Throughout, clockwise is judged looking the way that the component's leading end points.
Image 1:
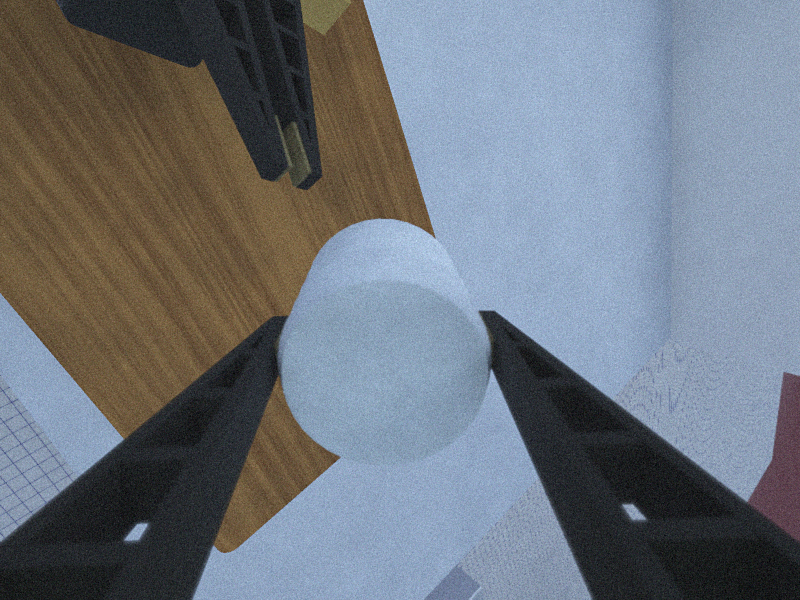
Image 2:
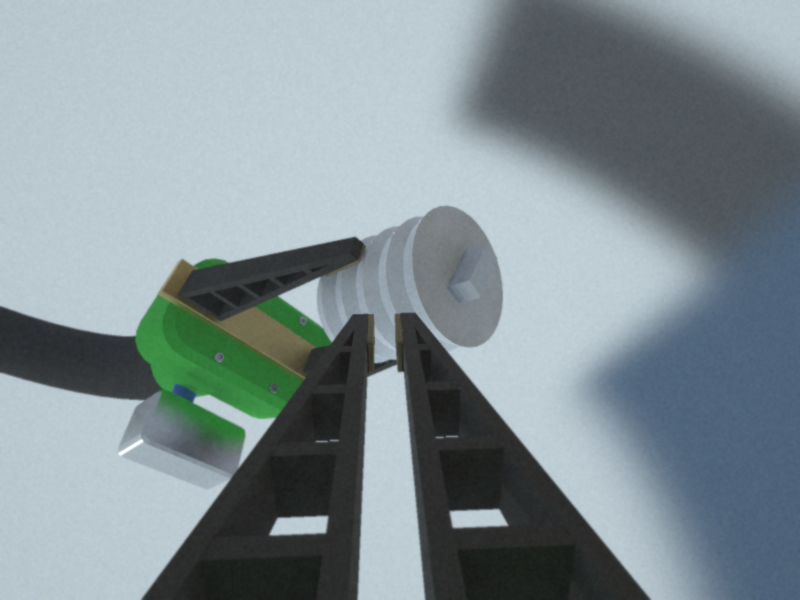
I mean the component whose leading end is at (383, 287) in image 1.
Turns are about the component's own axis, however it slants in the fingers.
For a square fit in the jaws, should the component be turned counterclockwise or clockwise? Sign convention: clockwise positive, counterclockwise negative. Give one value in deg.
12
